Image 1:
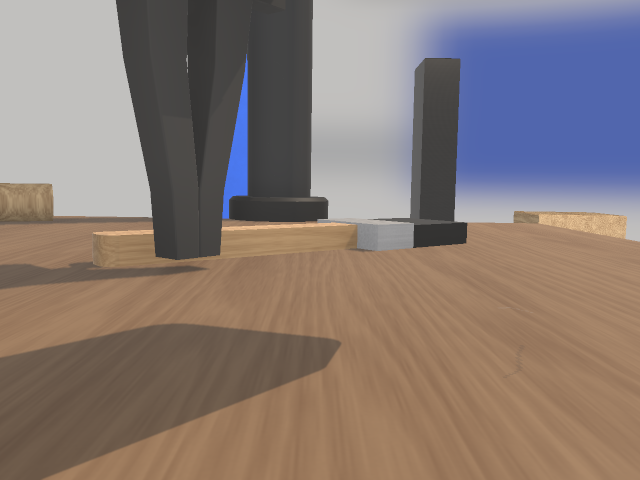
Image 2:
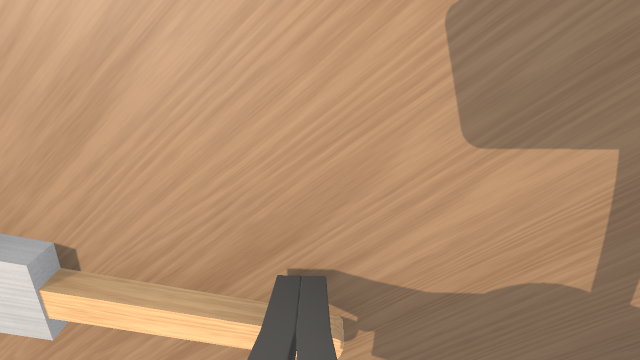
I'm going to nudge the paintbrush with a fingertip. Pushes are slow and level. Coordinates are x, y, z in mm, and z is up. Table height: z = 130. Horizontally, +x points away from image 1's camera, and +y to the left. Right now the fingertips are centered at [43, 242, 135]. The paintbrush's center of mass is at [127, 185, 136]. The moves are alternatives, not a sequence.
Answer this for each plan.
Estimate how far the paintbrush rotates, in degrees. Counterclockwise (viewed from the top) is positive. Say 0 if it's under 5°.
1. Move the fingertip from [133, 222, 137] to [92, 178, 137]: 32
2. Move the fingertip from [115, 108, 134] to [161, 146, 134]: 15
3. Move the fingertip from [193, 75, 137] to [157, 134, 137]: 0
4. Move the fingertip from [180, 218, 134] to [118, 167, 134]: -21
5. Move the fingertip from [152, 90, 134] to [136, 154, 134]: 10
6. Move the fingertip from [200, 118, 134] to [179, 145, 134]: 0
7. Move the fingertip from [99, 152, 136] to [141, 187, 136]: 20
